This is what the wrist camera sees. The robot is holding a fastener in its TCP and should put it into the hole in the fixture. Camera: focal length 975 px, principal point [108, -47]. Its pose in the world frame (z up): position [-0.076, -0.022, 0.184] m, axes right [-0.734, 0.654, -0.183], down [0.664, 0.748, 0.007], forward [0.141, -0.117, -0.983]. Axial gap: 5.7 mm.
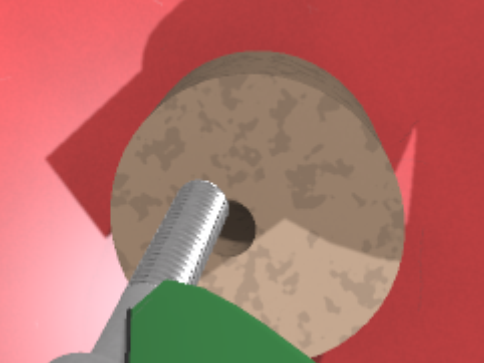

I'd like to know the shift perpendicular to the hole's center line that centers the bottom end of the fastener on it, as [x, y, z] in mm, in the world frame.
[1.2, 6.0, 0.0]
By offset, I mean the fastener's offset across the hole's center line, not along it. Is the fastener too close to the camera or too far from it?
Too close
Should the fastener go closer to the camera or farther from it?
Farther
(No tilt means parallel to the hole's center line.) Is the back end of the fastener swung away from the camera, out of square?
Yes
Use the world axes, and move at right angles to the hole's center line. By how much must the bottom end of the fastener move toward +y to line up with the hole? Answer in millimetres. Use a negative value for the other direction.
6
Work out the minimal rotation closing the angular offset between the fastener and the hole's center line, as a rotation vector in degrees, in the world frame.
[5, -17, 0]
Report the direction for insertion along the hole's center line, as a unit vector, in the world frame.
[0.00, 0.00, -1.00]
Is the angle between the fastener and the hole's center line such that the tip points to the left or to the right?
right
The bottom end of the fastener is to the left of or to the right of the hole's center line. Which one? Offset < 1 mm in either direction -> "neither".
left
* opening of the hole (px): [226, 228]
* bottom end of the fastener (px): [203, 202]
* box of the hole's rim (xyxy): [197, 199, 255, 257]
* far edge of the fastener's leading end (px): [197, 224]
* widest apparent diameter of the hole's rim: 60 px
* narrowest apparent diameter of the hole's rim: 56 px
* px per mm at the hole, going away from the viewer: 6.4
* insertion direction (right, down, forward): [0.18, -0.01, 0.98]
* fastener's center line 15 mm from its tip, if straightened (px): [193, 231]
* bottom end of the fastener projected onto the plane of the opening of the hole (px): [206, 193]
